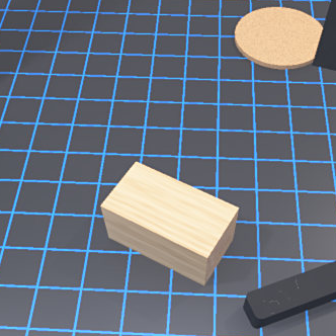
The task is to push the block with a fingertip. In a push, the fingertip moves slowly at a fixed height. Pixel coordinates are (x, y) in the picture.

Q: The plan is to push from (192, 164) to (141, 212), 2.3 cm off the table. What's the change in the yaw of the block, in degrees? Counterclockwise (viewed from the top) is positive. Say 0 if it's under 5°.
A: 40
